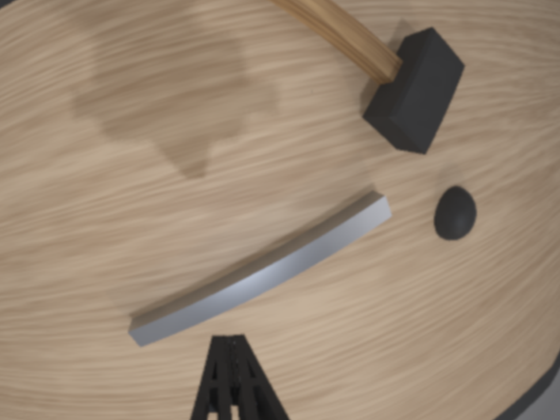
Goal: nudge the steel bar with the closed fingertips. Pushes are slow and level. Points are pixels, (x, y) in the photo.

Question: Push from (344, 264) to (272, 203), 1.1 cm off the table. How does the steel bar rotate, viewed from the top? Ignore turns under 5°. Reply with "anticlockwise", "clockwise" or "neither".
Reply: anticlockwise
